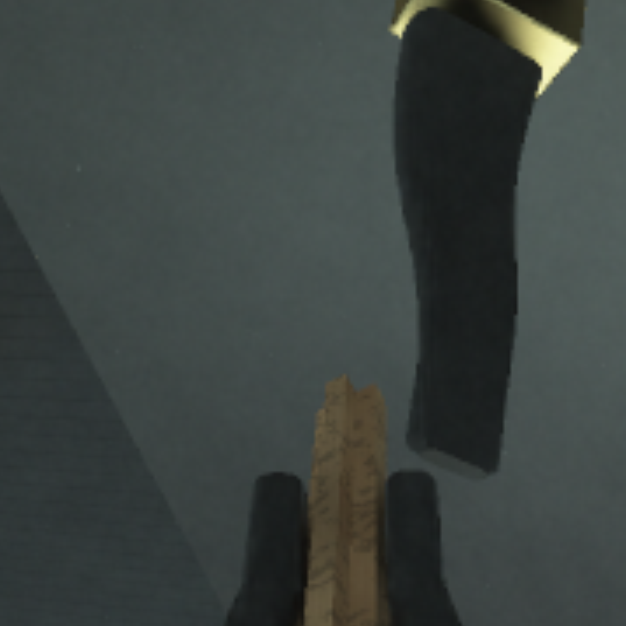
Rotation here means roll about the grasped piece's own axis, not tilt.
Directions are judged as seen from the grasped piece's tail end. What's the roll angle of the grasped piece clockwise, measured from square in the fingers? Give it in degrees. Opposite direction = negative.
-27
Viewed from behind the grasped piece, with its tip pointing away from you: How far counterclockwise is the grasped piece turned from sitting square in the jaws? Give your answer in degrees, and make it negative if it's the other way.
+27
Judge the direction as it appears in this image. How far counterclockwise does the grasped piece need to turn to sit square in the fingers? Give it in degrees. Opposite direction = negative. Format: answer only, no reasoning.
-27
